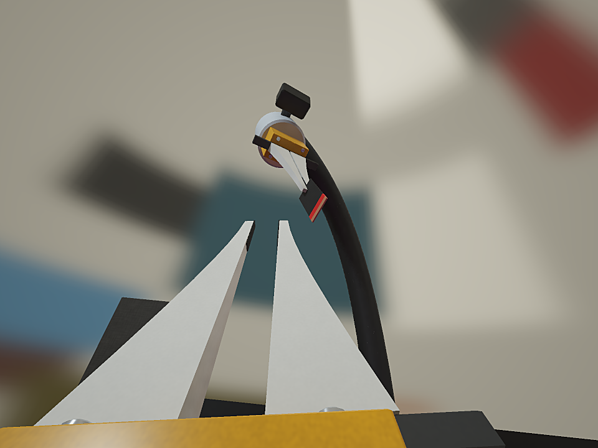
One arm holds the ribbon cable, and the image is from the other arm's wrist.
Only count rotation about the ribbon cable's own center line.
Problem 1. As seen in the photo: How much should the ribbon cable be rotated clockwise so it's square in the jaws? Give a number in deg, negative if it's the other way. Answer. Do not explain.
-3
